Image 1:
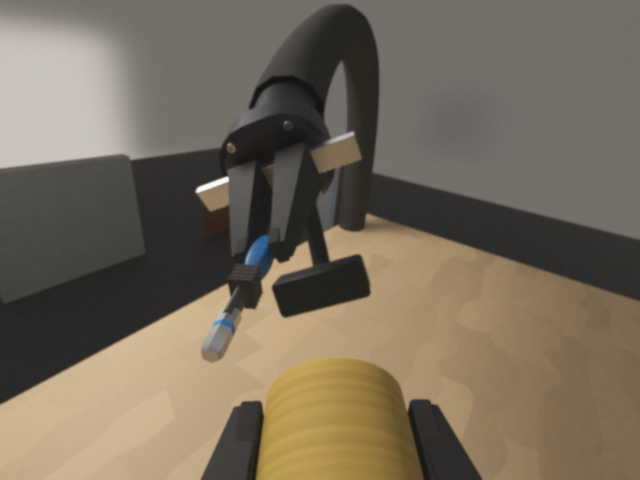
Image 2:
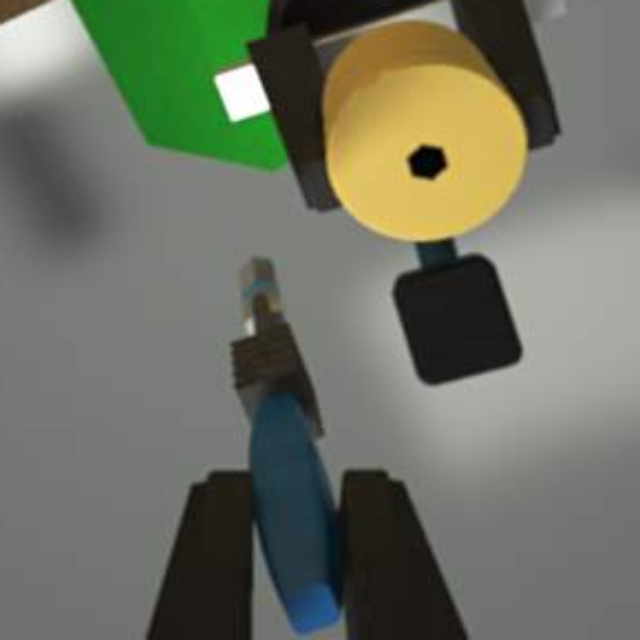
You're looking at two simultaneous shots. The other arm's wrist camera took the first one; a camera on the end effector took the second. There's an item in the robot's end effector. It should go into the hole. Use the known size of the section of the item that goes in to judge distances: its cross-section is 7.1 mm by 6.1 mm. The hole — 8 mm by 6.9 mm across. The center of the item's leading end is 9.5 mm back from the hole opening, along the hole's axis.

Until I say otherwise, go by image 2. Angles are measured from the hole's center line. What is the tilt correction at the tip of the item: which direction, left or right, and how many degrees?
Right, 8°
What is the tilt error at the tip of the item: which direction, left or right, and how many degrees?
Left, 8°
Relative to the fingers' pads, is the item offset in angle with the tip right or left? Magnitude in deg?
Left, 5°
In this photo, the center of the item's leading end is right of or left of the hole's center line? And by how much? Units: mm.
Left, 32 mm
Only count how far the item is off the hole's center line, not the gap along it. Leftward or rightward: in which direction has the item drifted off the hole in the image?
Leftward
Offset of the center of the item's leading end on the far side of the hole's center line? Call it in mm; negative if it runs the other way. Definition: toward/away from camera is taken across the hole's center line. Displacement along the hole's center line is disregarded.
13
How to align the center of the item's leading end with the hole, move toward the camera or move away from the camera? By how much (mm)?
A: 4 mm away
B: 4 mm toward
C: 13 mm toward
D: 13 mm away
C
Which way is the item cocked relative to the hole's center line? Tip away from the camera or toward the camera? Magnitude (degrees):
Away, 2°
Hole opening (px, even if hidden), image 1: (333,398)
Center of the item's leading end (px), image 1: (209,356)
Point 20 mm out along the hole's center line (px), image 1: (330,340)
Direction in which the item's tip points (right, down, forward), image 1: [-0.14, 0.51, -0.85]
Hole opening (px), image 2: (427,162)
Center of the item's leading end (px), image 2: (257,268)
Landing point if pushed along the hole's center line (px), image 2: (260,239)
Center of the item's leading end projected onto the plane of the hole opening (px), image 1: (199,386)
